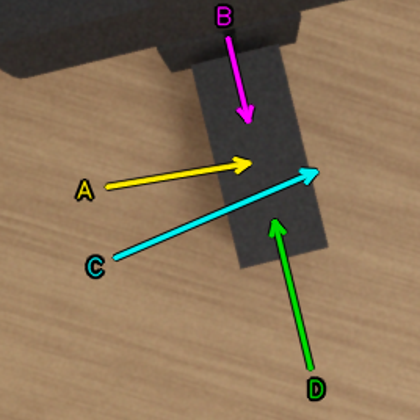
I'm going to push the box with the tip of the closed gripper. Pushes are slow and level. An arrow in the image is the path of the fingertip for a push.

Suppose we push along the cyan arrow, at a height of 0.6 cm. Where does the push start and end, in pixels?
From [115, 257] to [315, 171]

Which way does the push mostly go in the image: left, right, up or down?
right

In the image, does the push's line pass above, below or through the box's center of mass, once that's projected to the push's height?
Below it

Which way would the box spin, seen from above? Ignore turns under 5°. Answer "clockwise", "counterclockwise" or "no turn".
counterclockwise
